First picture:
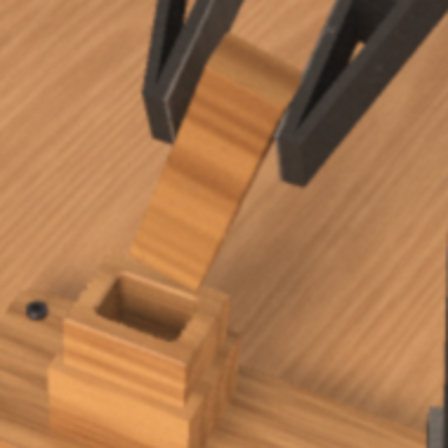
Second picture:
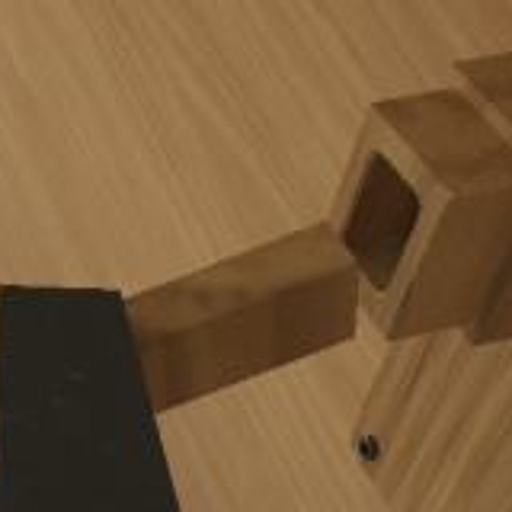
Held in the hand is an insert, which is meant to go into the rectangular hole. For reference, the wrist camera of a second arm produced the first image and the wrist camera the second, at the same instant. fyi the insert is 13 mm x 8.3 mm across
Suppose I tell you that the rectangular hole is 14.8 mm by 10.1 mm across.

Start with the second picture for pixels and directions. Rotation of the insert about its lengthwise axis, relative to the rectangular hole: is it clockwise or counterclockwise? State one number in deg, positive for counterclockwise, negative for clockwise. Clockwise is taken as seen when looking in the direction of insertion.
1

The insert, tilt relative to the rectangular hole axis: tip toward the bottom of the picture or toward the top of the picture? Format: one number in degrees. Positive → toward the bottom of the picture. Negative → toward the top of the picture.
-10

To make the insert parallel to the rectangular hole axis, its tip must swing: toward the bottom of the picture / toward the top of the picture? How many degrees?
down, 10°

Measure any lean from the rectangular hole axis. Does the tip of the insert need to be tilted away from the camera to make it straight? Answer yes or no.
yes

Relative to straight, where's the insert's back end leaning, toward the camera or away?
It's leaning away from the camera.

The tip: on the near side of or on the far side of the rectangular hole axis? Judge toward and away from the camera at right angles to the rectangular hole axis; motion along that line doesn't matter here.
near side

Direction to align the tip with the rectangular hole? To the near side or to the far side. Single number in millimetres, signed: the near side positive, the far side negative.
-2.5
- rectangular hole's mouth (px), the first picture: (147, 306)
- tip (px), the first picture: (172, 256)
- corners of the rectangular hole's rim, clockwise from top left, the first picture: (120, 271), (200, 300), (174, 342), (93, 311)
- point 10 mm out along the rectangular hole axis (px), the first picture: (148, 264)
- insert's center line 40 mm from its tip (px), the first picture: (244, 97)
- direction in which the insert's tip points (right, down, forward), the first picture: [-0.27, 0.50, 0.82]
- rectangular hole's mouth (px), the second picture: (376, 225)
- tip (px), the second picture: (339, 279)
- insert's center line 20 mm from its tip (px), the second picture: (177, 343)
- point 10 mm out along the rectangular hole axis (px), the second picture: (299, 240)
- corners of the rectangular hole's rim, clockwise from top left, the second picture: (373, 148), (420, 203), (379, 299), (337, 244)
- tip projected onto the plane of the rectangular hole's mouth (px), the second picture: (397, 267)
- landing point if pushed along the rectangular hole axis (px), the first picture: (170, 287)
